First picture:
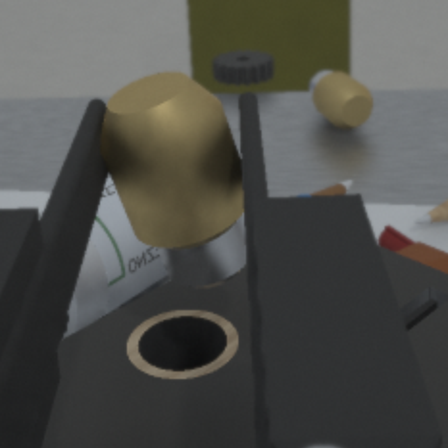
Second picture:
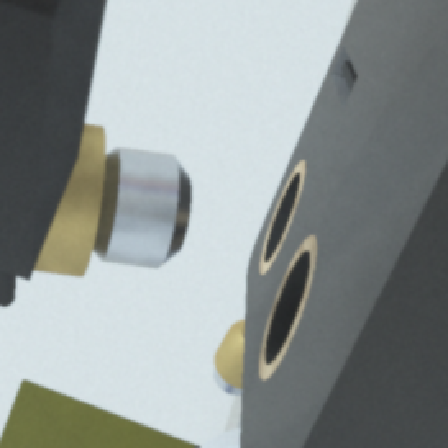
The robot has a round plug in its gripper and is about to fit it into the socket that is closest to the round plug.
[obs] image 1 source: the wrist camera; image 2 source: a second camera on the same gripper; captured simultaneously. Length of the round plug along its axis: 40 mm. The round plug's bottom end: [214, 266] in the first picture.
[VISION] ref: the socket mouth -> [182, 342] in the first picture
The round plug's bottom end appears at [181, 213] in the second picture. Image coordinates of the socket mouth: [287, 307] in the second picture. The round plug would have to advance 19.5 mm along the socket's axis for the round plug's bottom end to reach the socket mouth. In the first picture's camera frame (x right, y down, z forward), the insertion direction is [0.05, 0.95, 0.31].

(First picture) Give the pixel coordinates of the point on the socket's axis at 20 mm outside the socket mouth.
[176, 257]

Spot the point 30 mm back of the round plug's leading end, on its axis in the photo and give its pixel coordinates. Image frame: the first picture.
[164, 137]

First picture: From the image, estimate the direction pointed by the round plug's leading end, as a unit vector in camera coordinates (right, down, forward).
[0.30, 0.88, 0.37]

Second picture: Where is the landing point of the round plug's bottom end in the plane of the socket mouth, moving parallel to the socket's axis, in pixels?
[305, 256]

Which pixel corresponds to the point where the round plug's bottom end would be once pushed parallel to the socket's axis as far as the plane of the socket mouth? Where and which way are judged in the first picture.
[219, 351]

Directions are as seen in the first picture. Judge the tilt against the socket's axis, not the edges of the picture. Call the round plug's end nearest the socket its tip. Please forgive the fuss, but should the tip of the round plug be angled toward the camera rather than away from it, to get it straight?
Yes

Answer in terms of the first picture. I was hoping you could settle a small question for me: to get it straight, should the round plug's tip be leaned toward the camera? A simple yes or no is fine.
Yes

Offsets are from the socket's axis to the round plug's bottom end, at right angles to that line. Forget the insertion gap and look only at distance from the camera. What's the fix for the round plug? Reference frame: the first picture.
Move it away from the camera.

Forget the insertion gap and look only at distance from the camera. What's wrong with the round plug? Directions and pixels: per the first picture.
Too close to the camera.

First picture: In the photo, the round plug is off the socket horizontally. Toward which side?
The right side

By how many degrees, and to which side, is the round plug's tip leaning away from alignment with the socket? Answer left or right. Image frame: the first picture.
15 degrees, right

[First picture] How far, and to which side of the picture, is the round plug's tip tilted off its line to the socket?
15° to the right

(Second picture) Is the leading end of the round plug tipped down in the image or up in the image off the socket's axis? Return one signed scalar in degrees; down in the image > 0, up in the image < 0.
-12

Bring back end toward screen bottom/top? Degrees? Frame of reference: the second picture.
Toward screen top, 12°
